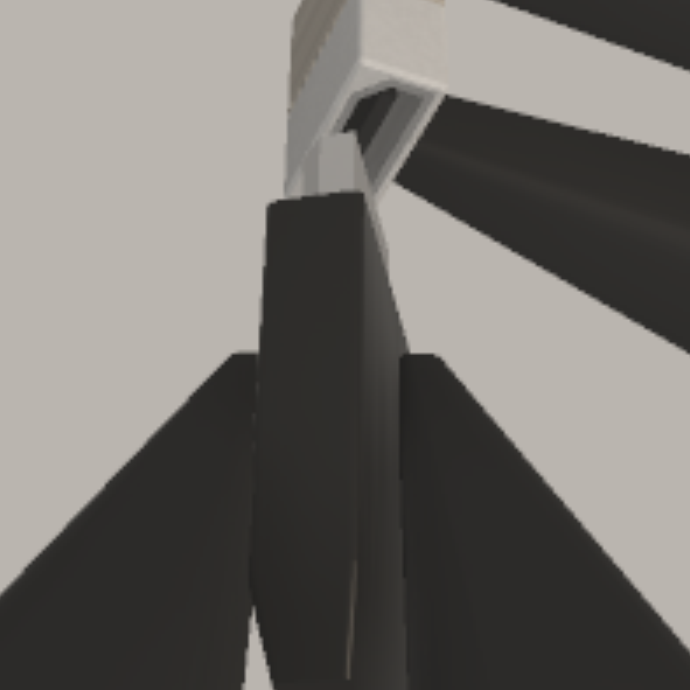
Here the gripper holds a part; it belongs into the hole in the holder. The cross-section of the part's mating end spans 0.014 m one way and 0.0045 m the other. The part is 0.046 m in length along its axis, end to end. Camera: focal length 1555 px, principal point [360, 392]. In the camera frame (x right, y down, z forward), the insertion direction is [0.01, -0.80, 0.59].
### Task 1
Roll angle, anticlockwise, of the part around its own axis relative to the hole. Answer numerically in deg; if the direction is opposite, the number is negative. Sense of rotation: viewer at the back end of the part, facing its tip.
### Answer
34.1

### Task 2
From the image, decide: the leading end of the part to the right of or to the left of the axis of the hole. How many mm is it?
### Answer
1 mm left

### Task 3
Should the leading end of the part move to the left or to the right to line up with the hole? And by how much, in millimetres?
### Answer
1 mm right

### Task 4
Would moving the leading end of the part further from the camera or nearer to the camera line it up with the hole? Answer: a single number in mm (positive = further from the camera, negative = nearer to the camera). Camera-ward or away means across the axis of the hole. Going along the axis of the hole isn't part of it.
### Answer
1

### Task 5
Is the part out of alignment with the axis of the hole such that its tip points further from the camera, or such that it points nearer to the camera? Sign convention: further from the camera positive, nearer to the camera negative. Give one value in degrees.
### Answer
0.1
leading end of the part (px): [345, 195]
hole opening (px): [362, 147]
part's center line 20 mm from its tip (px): [341, 396]
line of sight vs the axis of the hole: 44.6 degrees
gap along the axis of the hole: 7 mm
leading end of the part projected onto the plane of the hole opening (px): [346, 138]
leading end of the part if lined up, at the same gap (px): [362, 205]
